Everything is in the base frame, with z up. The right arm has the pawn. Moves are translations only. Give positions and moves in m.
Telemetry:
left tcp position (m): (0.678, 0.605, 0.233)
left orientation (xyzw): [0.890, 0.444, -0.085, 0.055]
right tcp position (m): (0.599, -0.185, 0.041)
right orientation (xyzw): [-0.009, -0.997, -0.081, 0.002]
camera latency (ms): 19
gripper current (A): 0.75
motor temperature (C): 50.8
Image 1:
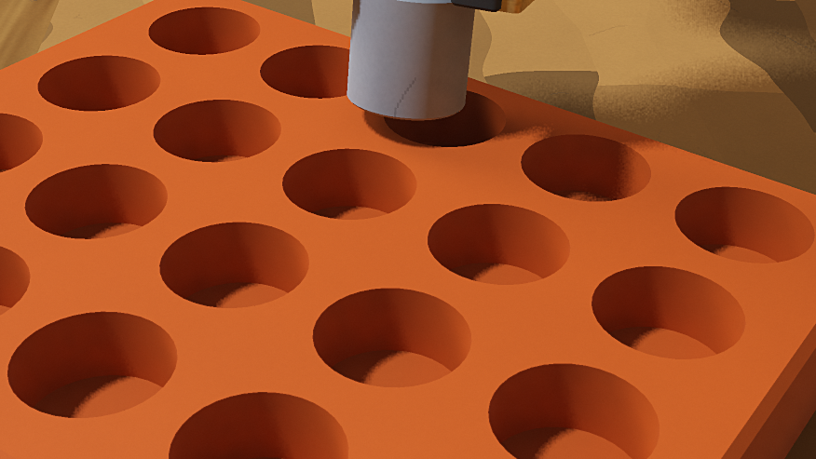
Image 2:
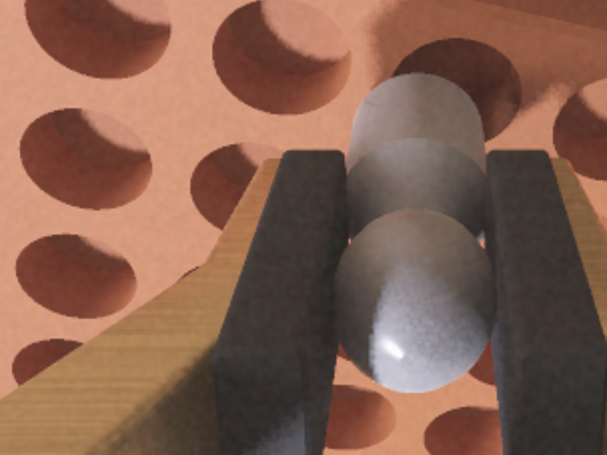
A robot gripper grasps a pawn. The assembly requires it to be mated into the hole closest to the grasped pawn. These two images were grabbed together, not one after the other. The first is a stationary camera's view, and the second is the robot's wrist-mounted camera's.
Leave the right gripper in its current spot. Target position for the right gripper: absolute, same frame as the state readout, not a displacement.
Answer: (0.599, -0.185, 0.041)
